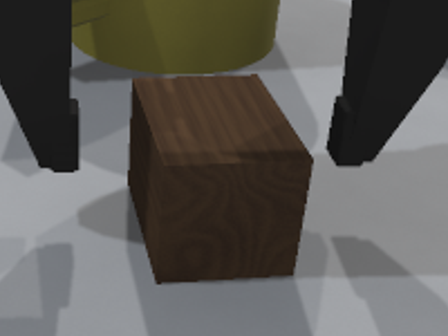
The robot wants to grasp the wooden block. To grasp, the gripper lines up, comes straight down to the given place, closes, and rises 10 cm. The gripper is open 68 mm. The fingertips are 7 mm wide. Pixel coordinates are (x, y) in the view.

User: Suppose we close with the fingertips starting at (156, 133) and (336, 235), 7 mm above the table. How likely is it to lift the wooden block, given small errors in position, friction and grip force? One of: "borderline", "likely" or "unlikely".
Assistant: unlikely
